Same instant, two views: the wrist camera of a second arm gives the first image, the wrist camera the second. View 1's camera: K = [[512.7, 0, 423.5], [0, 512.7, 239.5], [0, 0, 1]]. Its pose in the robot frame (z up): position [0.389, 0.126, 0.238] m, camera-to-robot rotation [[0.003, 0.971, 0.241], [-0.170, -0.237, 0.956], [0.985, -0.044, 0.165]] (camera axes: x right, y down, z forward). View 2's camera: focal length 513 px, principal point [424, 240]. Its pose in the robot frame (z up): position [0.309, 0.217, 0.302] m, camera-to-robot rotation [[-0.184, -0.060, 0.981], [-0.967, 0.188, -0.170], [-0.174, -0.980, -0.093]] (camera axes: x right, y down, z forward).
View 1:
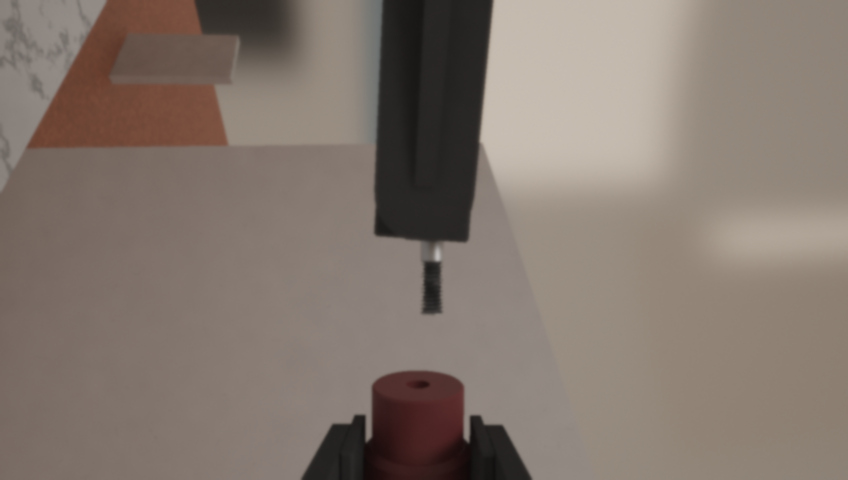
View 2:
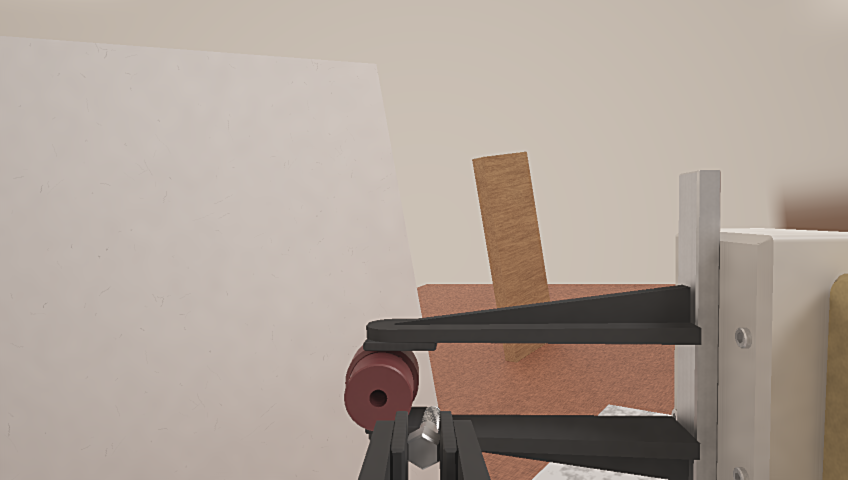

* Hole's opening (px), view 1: [418, 384]
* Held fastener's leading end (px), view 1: [432, 314]
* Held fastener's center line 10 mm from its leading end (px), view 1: [432, 253]
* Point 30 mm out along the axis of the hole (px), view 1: [419, 228]
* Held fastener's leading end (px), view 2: [433, 414]
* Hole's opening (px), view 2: [378, 398]
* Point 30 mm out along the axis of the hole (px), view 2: [365, 452]
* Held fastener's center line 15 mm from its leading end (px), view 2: [425, 443]
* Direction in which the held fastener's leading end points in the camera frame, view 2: [0.13, -0.05, 0.99]
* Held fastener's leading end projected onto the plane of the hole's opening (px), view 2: [431, 389]
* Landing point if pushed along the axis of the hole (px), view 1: [430, 413]
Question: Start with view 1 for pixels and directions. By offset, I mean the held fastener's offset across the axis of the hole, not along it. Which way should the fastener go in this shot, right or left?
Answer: It should go left.
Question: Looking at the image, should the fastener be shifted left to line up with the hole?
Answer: Yes
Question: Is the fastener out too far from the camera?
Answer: No
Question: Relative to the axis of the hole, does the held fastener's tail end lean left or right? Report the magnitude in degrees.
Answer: 0°
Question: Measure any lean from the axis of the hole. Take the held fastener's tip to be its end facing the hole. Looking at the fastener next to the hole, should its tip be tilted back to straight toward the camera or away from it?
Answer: Its tip should be tilted back away from the camera.
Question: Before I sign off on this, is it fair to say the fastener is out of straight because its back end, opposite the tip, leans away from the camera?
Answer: Yes
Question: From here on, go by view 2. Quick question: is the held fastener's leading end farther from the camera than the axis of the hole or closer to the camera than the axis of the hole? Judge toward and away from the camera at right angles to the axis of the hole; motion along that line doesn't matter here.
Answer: Closer
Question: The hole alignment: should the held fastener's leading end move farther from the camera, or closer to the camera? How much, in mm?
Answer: Farther, 4 mm
